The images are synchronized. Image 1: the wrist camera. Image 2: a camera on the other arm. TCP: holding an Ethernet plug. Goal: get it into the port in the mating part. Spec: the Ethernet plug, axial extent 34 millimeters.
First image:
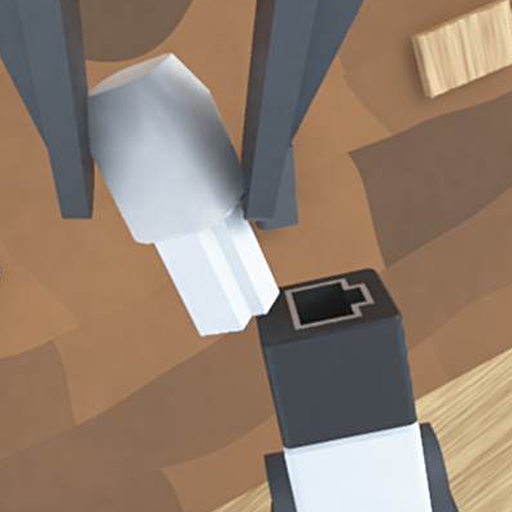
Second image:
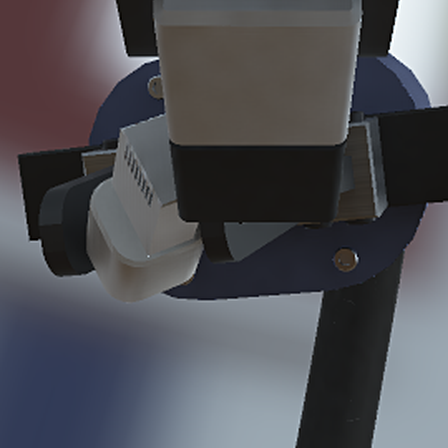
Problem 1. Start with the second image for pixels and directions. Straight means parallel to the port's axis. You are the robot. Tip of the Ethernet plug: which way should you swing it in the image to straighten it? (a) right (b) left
b
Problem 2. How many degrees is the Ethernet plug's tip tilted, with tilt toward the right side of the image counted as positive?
11°
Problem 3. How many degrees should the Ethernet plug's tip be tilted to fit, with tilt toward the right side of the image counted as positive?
-11°
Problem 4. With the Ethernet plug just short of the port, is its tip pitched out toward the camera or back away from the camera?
Out toward the camera
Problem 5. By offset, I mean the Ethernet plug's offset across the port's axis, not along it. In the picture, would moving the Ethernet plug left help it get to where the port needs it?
No
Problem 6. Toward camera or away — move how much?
2 mm toward the camera.
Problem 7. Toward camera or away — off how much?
2 mm away from the camera.
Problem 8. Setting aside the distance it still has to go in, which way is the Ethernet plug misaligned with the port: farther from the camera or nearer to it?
Farther
